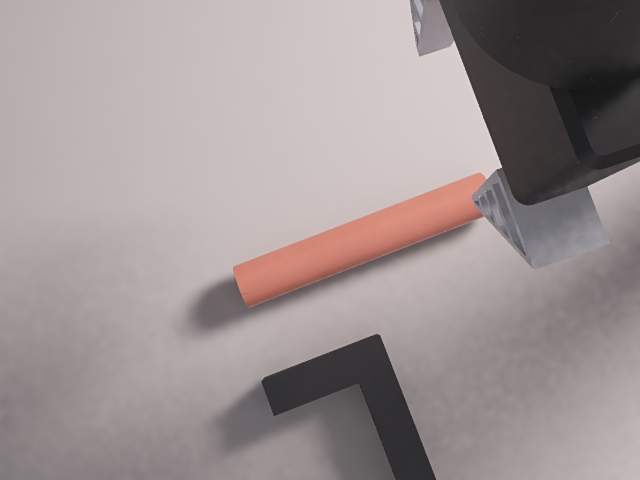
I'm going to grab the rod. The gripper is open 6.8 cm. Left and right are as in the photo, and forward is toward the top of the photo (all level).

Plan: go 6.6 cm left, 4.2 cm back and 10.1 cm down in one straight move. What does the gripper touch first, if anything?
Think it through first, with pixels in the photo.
Path of the gripper's tip: (460, 120) to (314, 239)
Height above the table: 11.4 cm to 1.2 cm
Nothing is in the way.
Answer: Nothing
